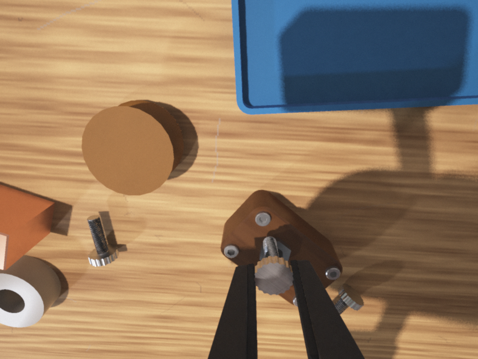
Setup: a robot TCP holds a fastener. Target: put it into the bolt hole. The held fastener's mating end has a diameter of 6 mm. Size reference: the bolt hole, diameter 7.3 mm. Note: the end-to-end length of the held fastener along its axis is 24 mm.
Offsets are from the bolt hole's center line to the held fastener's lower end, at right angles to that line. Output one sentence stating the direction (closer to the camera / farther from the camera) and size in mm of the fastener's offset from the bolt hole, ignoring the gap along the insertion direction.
The fastener is 9 mm closer to the camera.
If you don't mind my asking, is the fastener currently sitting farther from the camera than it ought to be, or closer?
closer
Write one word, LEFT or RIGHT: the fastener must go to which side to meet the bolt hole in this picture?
RIGHT
